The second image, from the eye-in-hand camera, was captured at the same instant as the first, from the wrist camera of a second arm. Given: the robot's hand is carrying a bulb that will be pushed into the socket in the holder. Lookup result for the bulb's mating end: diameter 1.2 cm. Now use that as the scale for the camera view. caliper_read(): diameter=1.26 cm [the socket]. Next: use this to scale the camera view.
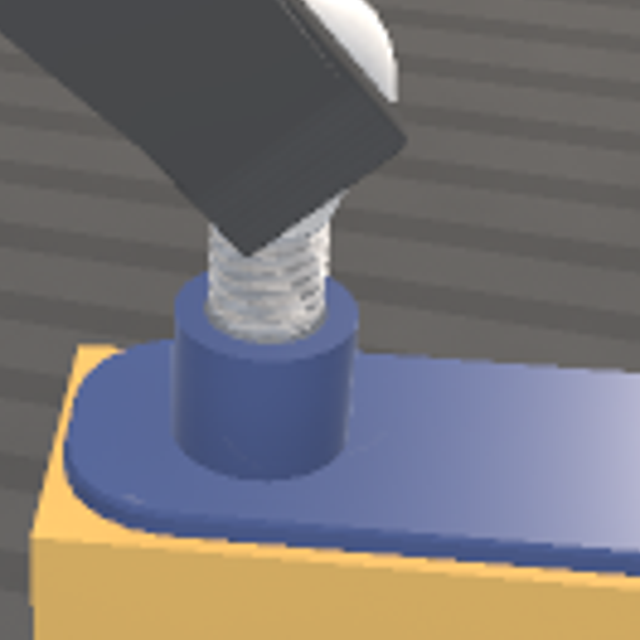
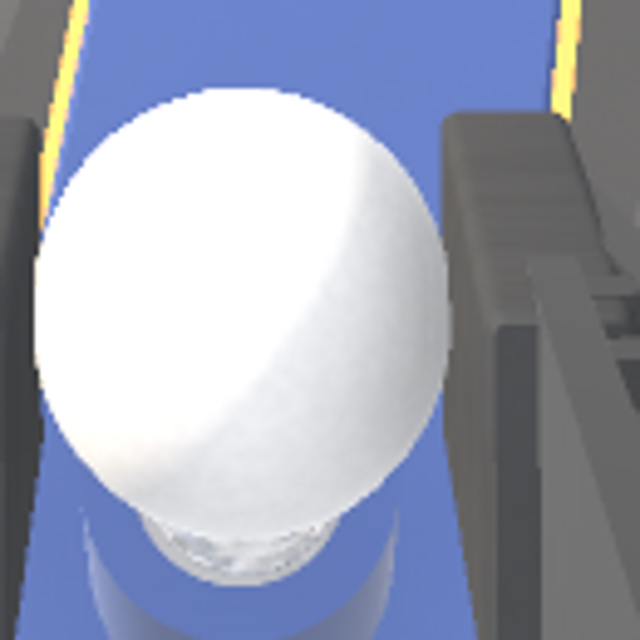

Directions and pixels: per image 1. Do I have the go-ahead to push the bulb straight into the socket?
Yes. It's lined up and straight, so guide it straight in.
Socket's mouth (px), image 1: (266, 309)
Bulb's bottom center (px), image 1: (265, 308)
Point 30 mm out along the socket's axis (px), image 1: (281, 40)
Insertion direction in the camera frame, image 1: [0.00, 0.83, 0.56]
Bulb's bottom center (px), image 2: (242, 472)
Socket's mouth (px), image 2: (240, 472)
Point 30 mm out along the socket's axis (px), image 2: (237, 277)
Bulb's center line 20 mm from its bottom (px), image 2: (242, 348)
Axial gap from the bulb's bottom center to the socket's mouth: 0.2 mm
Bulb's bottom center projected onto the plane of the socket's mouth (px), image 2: (242, 473)
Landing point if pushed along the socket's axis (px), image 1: (265, 310)
